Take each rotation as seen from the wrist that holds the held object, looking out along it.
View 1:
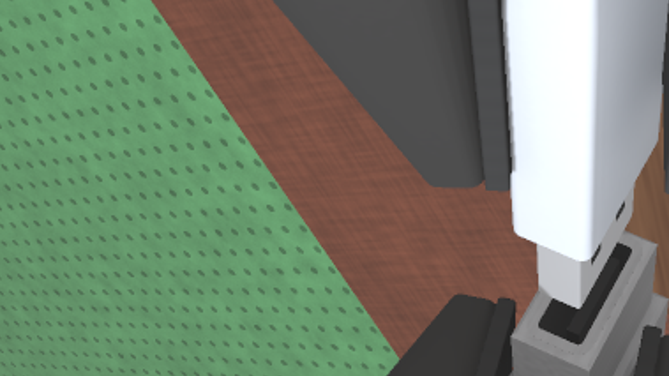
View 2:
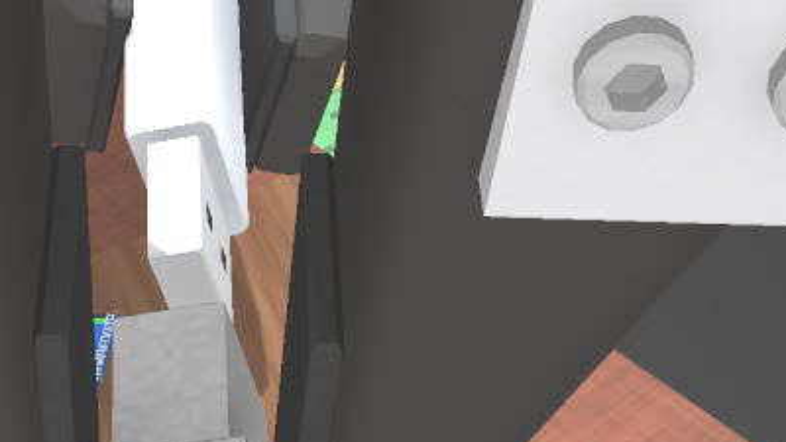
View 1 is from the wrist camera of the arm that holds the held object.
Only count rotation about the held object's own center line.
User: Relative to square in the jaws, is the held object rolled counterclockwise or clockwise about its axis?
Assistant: clockwise
